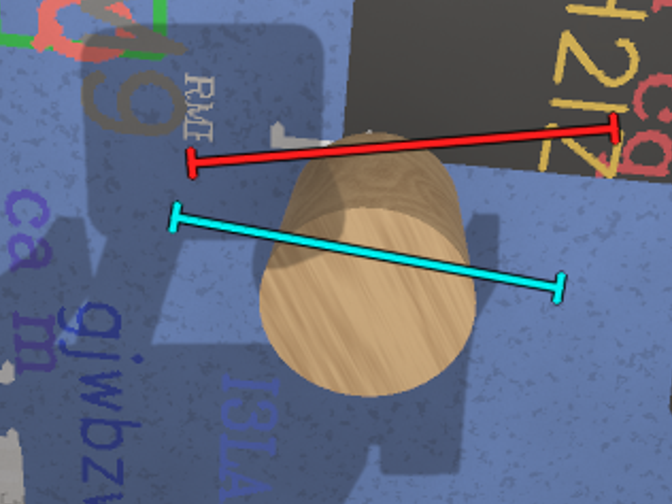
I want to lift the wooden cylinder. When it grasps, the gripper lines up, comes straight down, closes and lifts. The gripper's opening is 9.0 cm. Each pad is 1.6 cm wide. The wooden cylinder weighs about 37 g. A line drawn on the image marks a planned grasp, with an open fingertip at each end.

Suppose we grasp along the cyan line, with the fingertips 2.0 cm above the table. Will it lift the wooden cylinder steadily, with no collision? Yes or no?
Yes
